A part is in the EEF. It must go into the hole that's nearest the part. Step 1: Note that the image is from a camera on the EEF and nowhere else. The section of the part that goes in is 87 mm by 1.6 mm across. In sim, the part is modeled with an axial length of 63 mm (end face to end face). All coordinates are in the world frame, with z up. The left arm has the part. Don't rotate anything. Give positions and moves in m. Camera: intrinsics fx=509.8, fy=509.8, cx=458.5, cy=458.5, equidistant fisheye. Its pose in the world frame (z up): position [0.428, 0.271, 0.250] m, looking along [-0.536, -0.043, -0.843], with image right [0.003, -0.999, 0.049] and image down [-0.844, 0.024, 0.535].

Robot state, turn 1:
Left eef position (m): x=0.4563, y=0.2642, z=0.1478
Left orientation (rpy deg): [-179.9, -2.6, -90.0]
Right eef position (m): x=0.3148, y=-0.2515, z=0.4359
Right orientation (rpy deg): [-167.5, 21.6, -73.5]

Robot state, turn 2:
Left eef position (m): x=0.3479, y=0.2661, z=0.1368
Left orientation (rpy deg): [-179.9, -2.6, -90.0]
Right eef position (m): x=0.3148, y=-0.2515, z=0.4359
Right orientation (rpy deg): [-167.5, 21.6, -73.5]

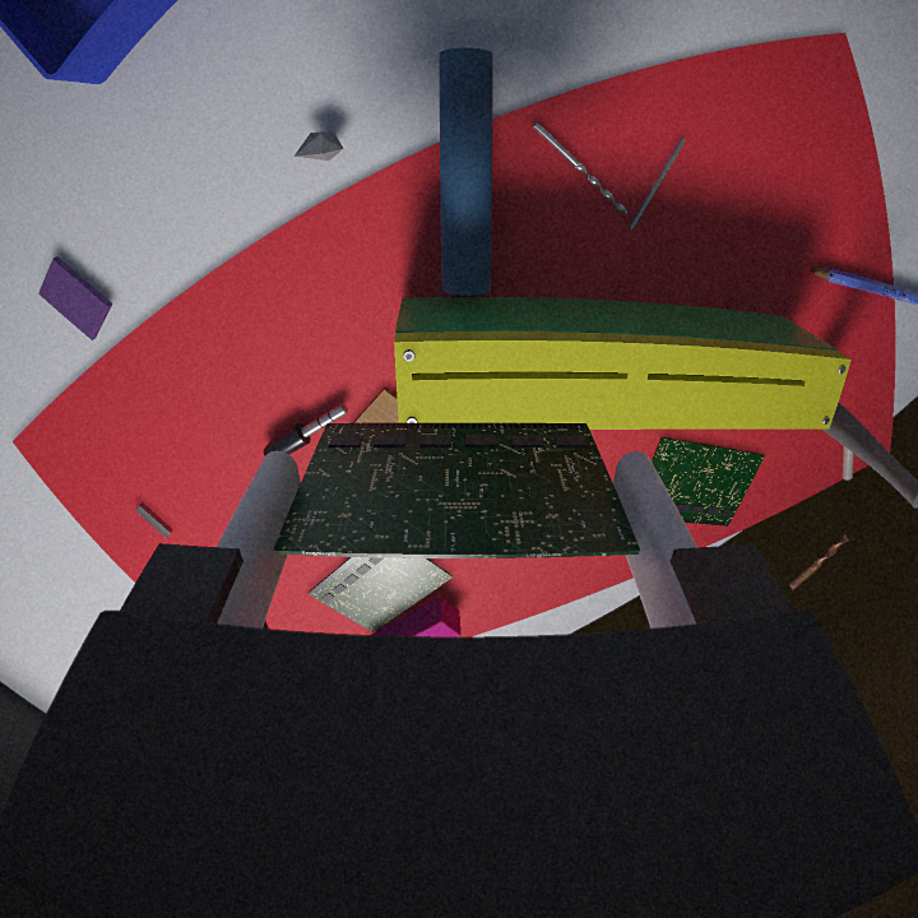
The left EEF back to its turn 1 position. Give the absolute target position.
x=0.4563, y=0.2642, z=0.1478
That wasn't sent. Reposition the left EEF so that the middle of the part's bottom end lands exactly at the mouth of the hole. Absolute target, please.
x=0.3494, y=0.2379, z=0.0997
